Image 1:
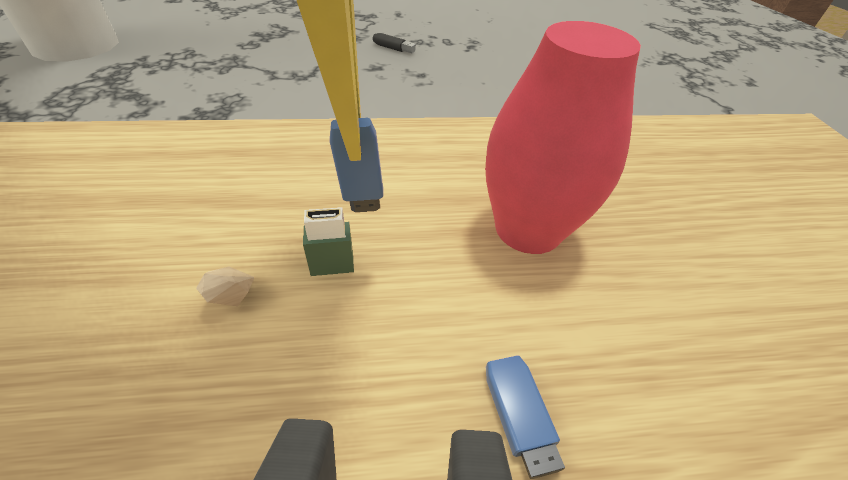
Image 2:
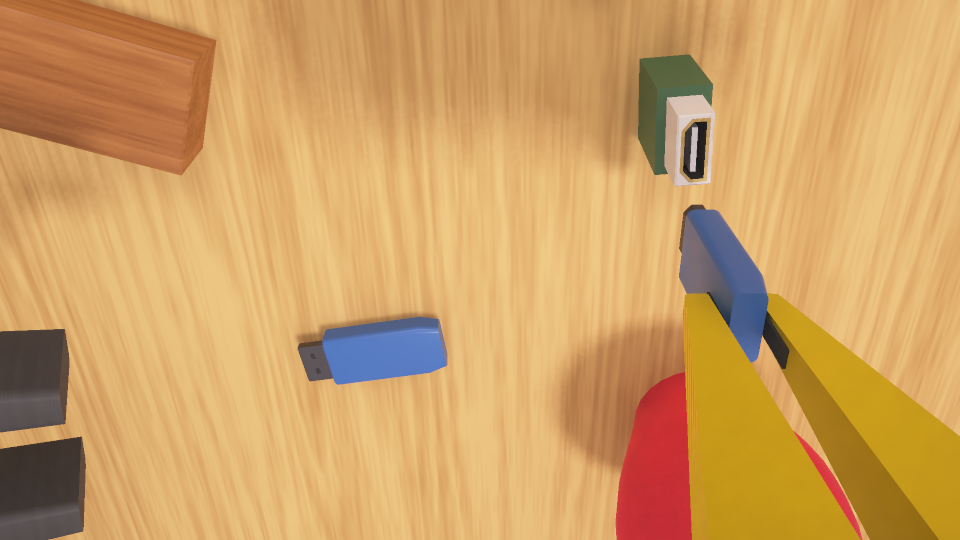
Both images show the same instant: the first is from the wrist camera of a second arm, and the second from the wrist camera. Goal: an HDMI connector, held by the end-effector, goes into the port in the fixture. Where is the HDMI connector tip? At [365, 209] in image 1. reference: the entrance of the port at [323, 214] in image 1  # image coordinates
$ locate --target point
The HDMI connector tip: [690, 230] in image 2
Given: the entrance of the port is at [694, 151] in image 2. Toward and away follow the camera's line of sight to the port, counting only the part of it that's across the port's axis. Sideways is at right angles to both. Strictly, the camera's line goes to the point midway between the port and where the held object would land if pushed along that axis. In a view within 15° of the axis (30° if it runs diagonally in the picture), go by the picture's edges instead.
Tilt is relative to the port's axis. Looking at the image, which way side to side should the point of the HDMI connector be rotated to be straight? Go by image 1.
Left

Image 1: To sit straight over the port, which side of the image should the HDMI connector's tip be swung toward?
Left

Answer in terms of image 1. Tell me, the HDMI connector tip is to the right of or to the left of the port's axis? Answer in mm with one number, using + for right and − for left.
20

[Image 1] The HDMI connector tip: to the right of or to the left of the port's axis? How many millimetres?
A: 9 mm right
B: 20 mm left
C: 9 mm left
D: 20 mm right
D

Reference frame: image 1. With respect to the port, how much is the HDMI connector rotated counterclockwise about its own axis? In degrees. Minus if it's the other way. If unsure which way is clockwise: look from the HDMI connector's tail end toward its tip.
-5
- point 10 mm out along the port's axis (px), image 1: [320, 198]
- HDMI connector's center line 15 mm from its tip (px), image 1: [361, 184]
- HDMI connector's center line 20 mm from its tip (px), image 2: [710, 266]
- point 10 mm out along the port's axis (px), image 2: [704, 168]
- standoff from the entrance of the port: 2 mm
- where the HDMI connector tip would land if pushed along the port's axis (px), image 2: [688, 226]
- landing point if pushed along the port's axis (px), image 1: [366, 211]

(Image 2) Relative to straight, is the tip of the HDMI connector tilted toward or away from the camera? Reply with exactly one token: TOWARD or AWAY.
AWAY

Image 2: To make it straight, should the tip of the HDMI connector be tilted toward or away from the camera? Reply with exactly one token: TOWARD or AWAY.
TOWARD
